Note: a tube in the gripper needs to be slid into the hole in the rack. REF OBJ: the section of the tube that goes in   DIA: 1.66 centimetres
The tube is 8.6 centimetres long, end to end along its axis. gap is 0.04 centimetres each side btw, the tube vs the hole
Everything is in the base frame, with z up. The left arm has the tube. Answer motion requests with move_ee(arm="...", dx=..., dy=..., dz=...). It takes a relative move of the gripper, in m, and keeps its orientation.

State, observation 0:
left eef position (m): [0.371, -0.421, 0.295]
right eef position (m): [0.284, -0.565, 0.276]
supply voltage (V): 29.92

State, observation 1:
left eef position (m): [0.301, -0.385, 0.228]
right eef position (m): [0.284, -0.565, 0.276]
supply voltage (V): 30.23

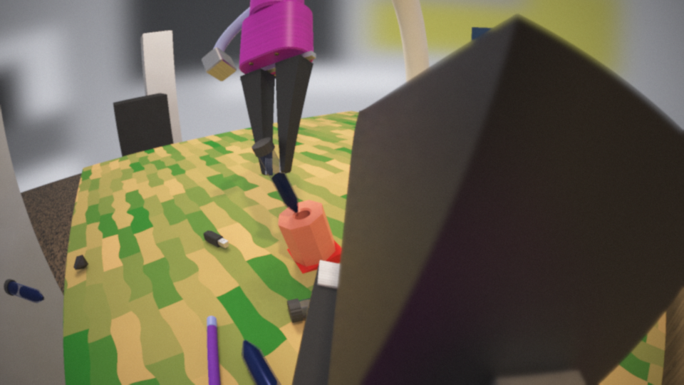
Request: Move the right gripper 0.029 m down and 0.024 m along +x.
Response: move_ee(arm="right", dx=0.024, dy=0.000, dz=-0.029)
